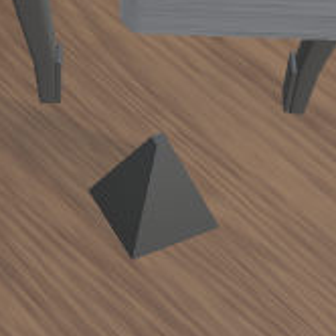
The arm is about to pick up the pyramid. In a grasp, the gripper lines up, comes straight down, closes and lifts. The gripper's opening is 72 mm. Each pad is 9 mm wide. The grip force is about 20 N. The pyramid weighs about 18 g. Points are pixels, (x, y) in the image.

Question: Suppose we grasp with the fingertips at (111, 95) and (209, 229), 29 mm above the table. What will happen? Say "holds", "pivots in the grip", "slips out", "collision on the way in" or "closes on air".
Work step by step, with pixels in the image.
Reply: Way in: clear.
The fingers overlap it by 11 mm from their tips.
Width at the pads: 12 mm
Once gripped, the pads press on it about 20° from head-on.
Weight: about 18 g
Center of mass: (154, 189), 0 mm horizontally from the middle of where it's gripped
The pads can hold that.
Answer: holds
